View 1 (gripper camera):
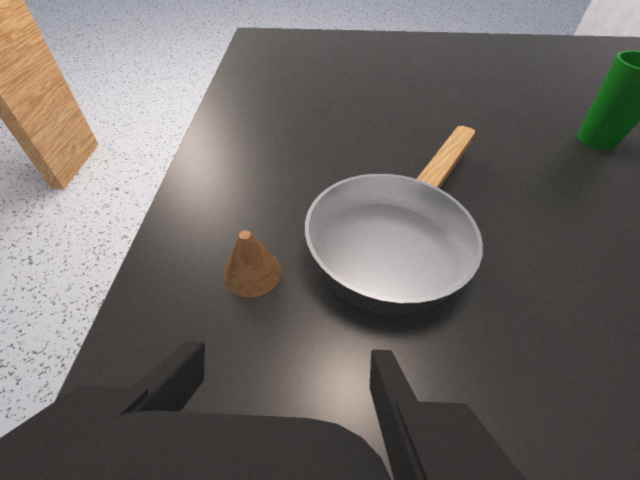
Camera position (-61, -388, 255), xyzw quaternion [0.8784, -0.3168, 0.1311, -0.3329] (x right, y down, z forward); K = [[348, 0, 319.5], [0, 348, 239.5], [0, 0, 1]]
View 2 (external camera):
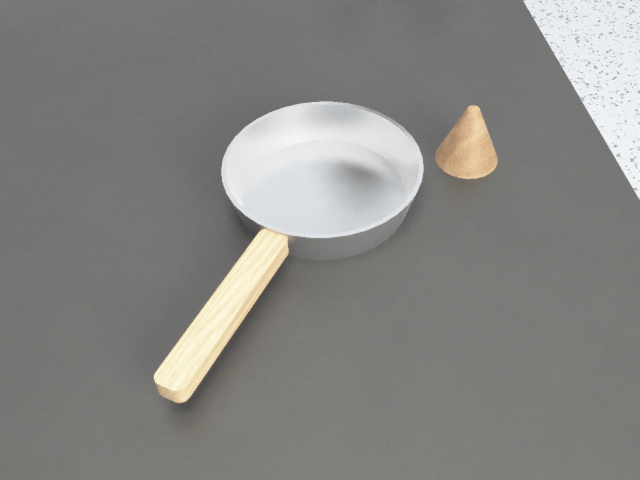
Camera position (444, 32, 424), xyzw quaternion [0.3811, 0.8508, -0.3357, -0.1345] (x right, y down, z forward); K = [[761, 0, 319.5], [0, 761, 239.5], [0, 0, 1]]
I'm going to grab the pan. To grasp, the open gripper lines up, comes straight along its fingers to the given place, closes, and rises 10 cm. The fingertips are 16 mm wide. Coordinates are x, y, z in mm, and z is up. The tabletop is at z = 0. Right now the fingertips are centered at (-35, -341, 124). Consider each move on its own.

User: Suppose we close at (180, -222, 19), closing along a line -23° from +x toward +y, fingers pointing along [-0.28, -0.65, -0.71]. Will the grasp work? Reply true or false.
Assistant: false

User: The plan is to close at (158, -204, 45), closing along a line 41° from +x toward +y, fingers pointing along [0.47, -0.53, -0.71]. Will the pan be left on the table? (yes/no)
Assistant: yes

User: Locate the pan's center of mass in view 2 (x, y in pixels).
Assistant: (316, 195)

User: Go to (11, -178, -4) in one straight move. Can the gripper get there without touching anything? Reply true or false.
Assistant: false
